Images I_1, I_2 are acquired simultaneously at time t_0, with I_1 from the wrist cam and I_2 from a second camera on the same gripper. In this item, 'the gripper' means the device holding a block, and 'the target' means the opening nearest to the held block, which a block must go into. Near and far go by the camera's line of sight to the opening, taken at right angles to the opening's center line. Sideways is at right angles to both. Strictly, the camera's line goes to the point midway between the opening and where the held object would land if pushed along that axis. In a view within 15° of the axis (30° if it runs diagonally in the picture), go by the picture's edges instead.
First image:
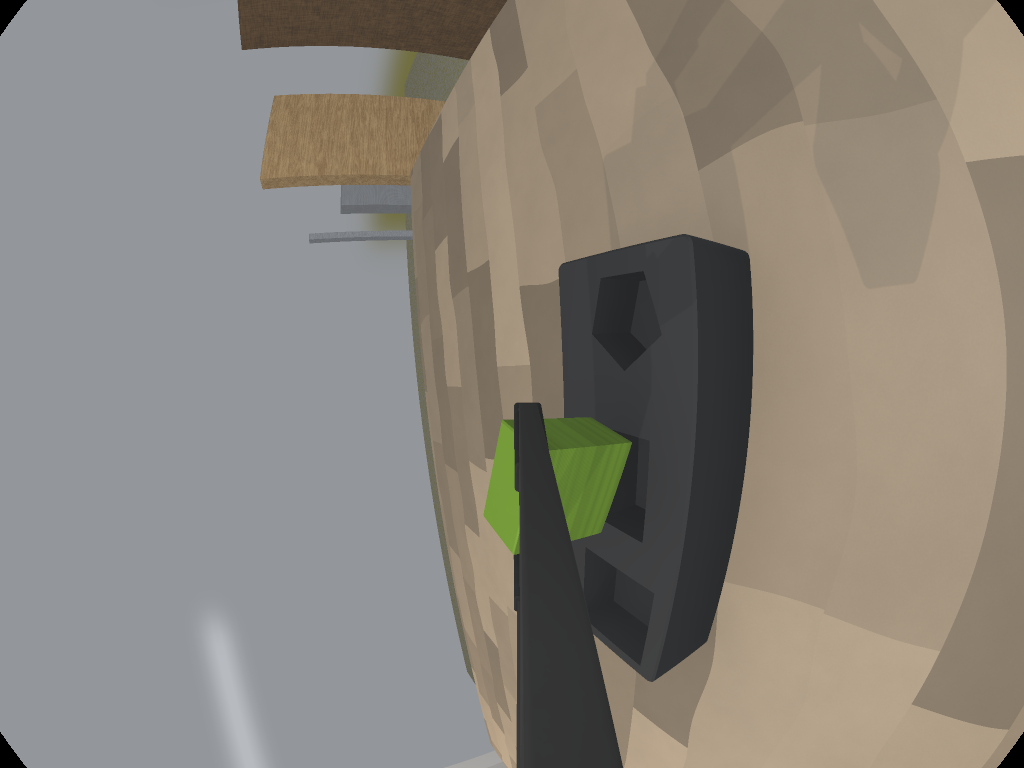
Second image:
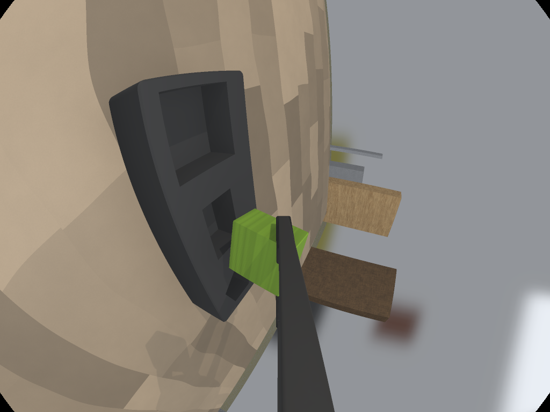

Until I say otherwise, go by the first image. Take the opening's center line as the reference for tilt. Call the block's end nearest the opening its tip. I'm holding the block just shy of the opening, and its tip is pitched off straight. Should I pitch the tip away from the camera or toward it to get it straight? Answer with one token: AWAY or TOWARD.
TOWARD
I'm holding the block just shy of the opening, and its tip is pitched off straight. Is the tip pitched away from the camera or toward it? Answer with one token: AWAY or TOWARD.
AWAY
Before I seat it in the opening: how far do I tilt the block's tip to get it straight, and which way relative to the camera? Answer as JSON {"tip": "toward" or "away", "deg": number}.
{"tip": "toward", "deg": 7}
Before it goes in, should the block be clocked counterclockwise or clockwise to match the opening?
counterclockwise
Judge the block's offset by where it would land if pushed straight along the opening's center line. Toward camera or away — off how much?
3.4 mm toward the camera.
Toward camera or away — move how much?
3.4 mm away from the camera.
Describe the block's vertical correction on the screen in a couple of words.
Move it down
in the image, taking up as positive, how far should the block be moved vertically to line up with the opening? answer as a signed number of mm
-7.1 mm
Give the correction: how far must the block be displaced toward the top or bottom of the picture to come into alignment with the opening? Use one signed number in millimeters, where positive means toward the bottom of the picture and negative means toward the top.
+7.1 mm
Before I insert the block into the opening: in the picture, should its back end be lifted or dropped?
Dropped
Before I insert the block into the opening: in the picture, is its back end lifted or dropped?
Lifted
